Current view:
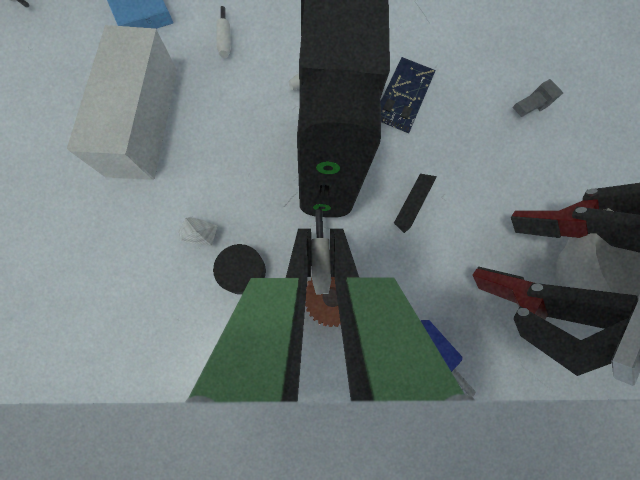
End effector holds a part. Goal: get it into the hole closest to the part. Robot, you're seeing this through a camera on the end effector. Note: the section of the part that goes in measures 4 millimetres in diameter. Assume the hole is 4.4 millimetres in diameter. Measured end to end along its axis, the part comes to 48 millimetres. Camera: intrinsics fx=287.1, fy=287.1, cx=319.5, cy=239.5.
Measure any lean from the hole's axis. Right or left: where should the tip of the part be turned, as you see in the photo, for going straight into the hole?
right

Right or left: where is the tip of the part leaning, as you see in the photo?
left

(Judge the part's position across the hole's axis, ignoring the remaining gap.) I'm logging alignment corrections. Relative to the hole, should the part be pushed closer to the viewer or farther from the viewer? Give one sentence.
It should be pushed farther from the viewer.

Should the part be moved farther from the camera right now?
Yes

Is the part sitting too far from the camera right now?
No

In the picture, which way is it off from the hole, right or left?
left

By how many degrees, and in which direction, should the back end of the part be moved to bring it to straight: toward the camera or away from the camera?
4°, toward the camera

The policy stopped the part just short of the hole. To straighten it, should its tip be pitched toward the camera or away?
Its tip should be pitched away from the camera.
